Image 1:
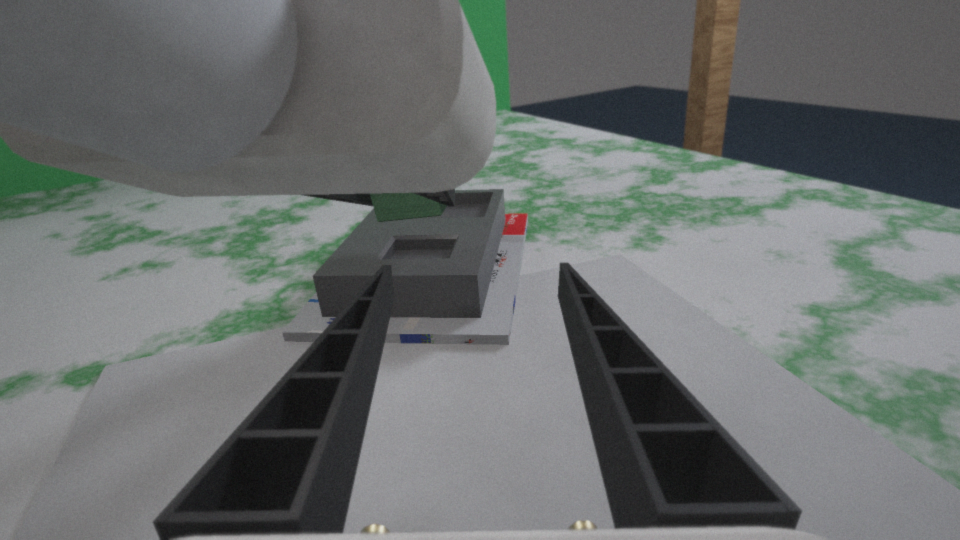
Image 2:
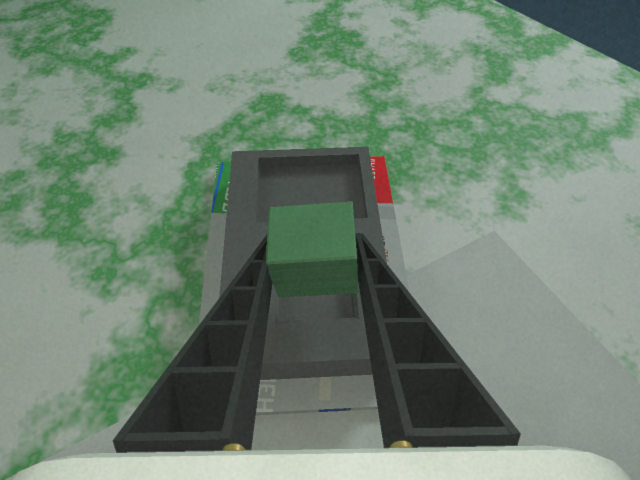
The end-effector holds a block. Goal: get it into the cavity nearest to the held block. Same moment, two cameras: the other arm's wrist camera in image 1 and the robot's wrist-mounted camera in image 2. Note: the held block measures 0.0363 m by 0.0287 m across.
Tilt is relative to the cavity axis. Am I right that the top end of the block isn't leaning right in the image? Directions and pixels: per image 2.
Yes

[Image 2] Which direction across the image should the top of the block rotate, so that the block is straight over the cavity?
Right

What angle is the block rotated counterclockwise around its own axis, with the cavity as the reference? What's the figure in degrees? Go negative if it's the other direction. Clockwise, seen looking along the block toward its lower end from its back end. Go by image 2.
-2

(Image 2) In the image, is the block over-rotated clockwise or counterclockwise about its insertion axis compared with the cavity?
clockwise
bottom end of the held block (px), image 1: (416,210)
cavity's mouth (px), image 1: (419,246)
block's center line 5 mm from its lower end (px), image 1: (414,201)
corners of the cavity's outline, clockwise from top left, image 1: (394,236), (456,235), (446,257), (380,257)
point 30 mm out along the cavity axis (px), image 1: (412,196)
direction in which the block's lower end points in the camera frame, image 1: [0.17, 0.89, 0.43]
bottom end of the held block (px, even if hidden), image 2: (317,268)
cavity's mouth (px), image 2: (315,290)
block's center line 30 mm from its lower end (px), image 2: (311,233)
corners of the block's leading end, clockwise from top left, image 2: (282,247), (352,242), (356,292), (280,296)
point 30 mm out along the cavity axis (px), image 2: (315,260)
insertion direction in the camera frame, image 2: [0.00, 0.56, 0.83]
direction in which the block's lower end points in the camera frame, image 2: [0.09, 0.55, 0.83]
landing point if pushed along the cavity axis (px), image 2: (318,290)
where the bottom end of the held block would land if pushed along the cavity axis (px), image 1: (421,246)
